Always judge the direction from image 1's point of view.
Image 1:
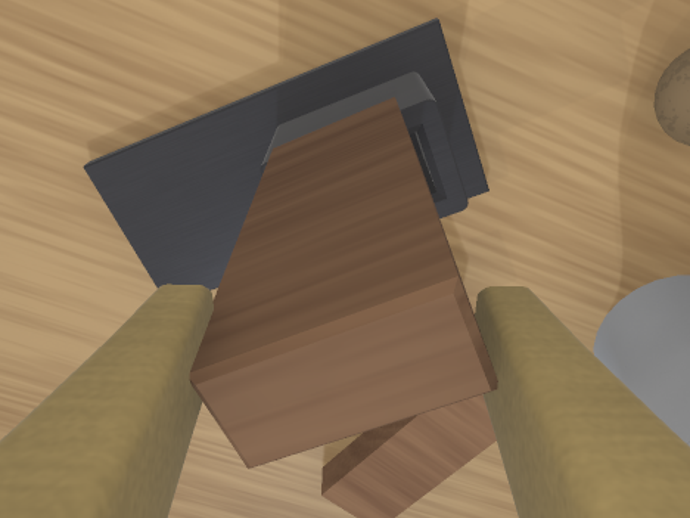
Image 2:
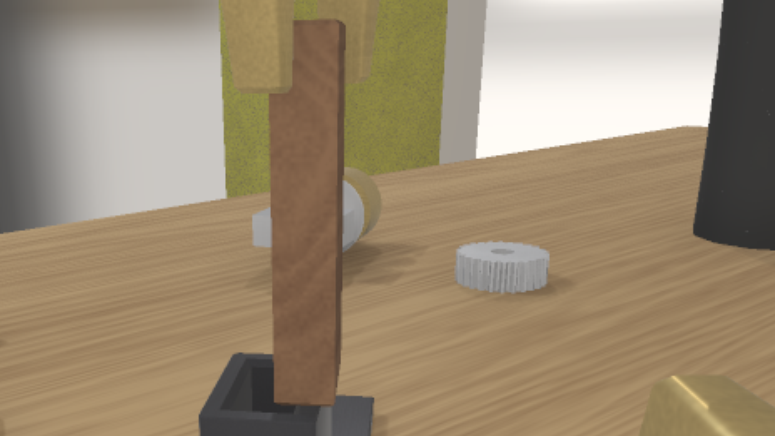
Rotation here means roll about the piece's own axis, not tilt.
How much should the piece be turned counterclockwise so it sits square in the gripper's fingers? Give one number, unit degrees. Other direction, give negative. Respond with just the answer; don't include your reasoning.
-23
